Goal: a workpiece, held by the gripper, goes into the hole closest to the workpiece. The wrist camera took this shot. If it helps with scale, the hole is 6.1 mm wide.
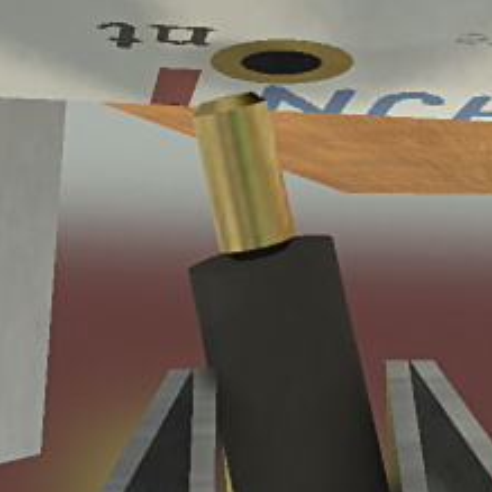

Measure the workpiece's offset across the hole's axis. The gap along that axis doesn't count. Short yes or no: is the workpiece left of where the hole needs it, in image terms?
Yes
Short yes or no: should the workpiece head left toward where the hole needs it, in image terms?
No
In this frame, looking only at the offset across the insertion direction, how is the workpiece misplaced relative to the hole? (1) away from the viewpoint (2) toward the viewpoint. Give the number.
2
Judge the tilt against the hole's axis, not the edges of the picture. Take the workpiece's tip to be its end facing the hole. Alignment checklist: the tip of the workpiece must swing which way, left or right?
right
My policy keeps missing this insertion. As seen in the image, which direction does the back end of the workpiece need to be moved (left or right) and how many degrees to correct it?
Left, 13 degrees
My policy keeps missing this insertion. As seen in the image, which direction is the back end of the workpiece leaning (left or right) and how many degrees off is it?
Right, 13 degrees
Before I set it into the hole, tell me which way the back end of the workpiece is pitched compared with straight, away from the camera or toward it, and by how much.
Away from the camera by 18°
